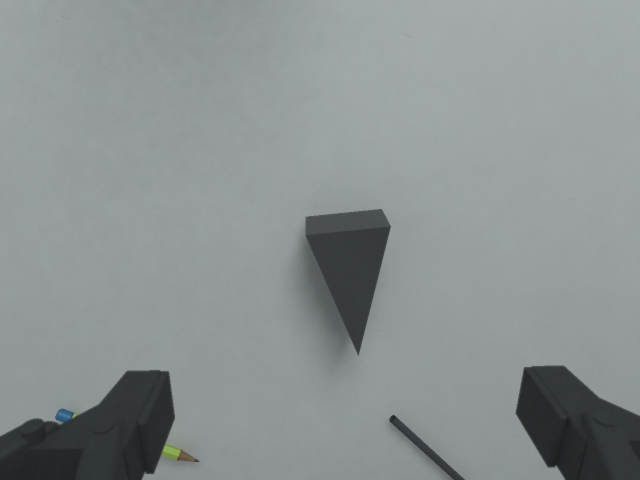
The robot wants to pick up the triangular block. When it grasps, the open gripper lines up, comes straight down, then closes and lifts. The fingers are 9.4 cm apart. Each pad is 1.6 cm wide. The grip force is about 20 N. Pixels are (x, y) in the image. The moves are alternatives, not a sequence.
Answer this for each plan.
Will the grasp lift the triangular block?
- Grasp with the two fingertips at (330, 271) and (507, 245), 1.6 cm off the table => No.
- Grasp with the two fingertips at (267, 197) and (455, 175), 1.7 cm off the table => No.
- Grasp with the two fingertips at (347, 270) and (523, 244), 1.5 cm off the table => No.
